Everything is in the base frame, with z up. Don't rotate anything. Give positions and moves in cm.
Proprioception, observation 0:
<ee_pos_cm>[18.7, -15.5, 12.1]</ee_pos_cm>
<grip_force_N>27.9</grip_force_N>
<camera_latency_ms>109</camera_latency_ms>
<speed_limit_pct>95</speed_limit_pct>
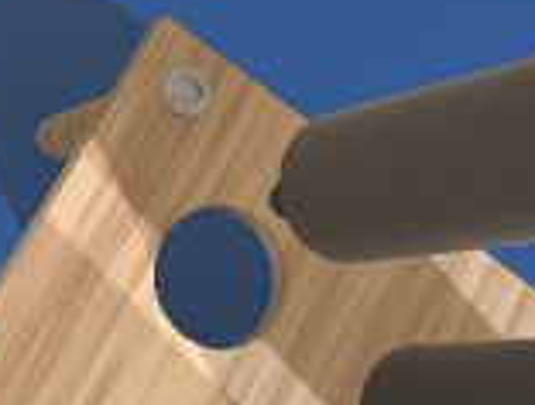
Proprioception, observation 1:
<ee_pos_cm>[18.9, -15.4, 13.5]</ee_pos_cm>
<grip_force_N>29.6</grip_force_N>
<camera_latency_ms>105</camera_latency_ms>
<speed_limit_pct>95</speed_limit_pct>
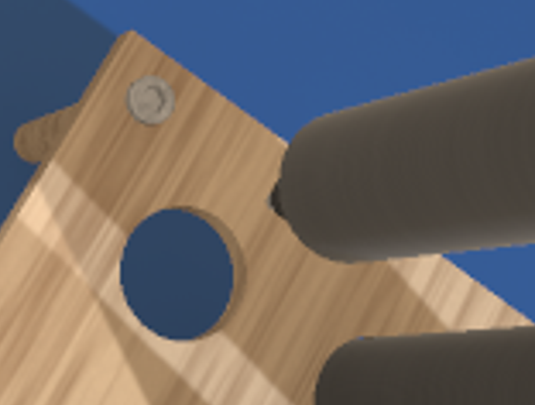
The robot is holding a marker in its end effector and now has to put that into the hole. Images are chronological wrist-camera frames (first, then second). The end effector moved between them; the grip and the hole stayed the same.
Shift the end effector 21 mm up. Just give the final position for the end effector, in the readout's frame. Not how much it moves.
[18.9, -15.4, 15.6]

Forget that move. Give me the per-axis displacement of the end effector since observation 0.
[0.2, 0.1, 1.4]

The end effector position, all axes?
[18.9, -15.4, 13.5]

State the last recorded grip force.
29.6 N
